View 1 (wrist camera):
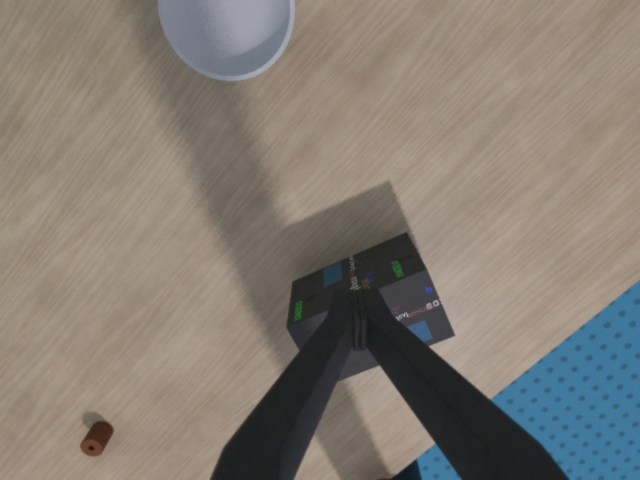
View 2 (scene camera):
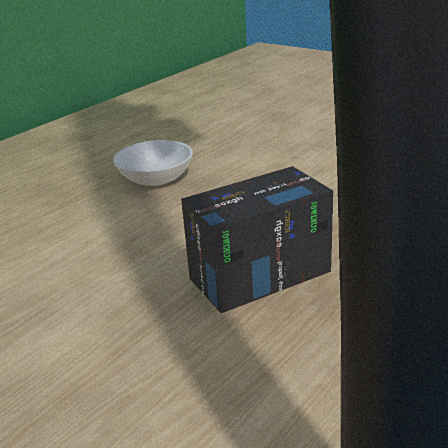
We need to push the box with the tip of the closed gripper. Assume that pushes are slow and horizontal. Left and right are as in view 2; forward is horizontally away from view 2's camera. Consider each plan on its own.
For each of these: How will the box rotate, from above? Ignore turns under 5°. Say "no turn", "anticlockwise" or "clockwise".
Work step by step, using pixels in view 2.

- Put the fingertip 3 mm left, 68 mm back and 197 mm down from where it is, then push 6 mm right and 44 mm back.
Center of mass: (258, 236)
Path: (218, 225) to (225, 252)
Looking along the push, its line passes 28 mm right of the center of mass.
Pushing on the right turns it counterclockwise.
Answer: anticlockwise

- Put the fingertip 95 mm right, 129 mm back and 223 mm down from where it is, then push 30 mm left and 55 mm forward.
Center of mass: (258, 236)
Path: (343, 286) to (298, 251)
Looking along the push, its line passes 43 mm right of the center of mass.
Pushing on the right turns it counterclockwise.
Answer: anticlockwise
